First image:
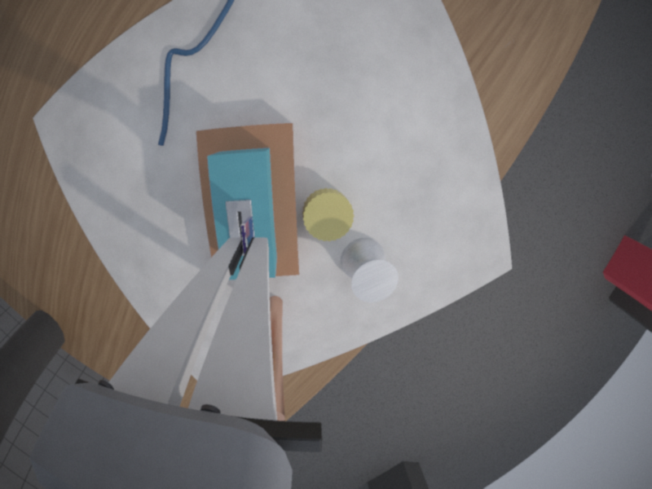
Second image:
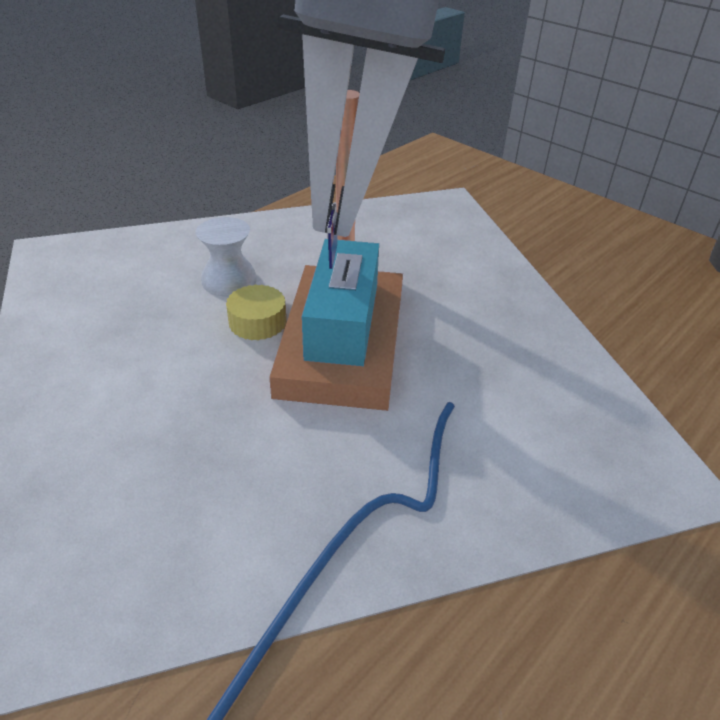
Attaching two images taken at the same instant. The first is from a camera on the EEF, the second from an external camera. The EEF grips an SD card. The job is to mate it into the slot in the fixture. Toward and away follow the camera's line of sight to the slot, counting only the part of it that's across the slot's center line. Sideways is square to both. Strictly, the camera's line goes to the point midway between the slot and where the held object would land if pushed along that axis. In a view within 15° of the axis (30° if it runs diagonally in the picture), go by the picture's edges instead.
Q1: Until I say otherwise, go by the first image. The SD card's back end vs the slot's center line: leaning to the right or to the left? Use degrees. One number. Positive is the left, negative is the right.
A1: +4
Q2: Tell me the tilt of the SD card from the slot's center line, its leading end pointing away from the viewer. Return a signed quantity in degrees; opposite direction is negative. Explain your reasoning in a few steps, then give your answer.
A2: If it were straight, the SD card would be seen about 22° from end-on
It's seen about 14° from end-on
Its back end leans 22 - 14 = 8° toward the viewer, so its leading end points away from the viewer
=> +8
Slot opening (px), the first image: [240, 229]
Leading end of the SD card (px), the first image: [252, 235]
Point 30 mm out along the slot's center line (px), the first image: [233, 247]
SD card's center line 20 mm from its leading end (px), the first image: [247, 242]
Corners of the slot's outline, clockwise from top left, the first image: [237, 211], [240, 211], [244, 246], [241, 246]
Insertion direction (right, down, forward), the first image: [-0.13, -0.36, 0.92]
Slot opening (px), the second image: [346, 270]
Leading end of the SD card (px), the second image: [333, 256]
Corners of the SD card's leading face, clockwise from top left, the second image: [334, 243], [337, 244], [332, 269], [329, 268]
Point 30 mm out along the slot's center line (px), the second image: [346, 228]
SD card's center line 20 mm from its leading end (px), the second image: [332, 231]
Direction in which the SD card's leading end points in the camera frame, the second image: [0.00, 0.64, 0.77]
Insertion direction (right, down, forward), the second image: [-0.03, 0.75, 0.66]
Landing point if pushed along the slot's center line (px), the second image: [333, 267]
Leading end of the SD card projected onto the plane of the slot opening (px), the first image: [253, 230]
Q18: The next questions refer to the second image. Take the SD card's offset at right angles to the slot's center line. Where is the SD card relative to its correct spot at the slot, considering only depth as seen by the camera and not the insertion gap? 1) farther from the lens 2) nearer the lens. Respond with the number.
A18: 1
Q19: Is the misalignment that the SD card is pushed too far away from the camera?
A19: Yes
